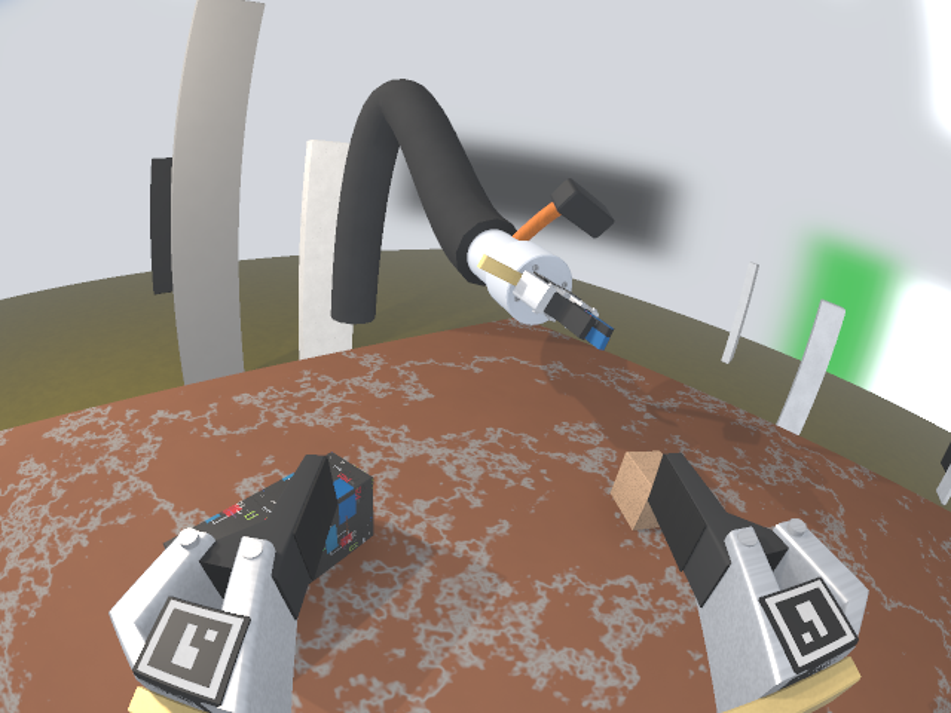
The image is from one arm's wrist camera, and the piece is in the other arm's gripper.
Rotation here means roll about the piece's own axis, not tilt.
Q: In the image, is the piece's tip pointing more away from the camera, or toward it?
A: Toward
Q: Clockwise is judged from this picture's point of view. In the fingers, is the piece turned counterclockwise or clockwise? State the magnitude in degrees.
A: Counterclockwise, 10°
